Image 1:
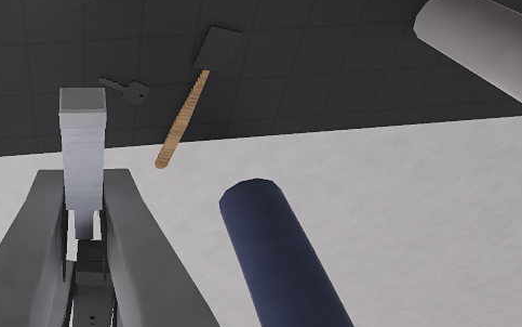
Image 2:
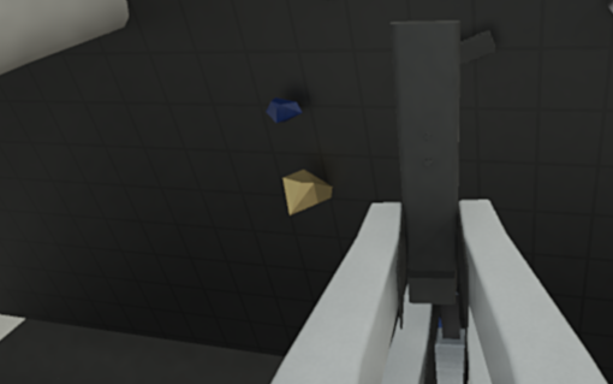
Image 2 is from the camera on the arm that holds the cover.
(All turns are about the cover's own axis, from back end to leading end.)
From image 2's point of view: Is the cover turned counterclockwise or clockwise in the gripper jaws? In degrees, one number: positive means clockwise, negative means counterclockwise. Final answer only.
5

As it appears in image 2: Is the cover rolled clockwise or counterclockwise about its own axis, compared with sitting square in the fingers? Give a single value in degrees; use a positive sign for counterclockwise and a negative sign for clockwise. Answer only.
-5

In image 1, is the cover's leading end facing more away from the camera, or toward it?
toward

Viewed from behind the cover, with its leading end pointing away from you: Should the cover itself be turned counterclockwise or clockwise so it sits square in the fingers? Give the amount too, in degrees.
5° counterclockwise
